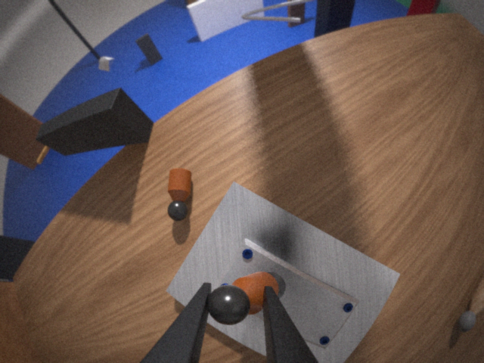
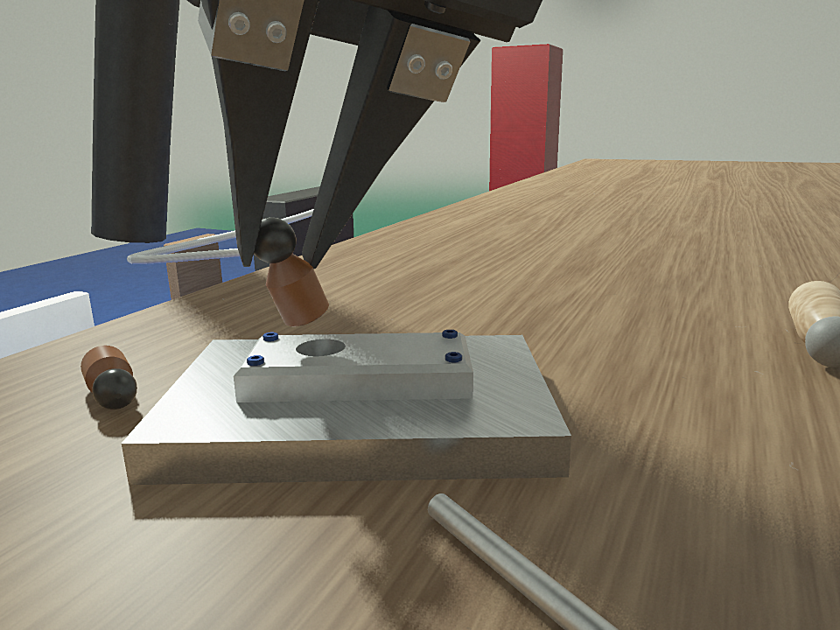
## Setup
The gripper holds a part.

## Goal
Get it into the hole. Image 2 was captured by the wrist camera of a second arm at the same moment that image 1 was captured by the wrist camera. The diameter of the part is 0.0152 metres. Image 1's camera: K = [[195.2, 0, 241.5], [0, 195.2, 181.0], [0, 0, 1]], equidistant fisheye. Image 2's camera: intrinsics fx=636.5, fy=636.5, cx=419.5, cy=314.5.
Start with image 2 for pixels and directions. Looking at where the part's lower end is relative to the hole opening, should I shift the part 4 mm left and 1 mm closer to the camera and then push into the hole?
No. That move goes the wrong way. Swing the part's rear end 19 degrees right and 8 degrees farther from the camera, pivoting on its leading end. Shift the part 4 mm right and 1 mm closer to the camera. Then slide it straight in.
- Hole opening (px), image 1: (269, 287)
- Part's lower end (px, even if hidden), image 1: (262, 288)
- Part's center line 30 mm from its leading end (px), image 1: (221, 308)
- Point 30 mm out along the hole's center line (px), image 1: (267, 307)
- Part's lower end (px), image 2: (307, 314)
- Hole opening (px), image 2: (320, 347)
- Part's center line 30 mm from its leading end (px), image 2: (267, 228)
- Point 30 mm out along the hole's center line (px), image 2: (314, 255)
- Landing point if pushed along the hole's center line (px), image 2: (309, 346)
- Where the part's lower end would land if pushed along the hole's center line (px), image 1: (263, 282)
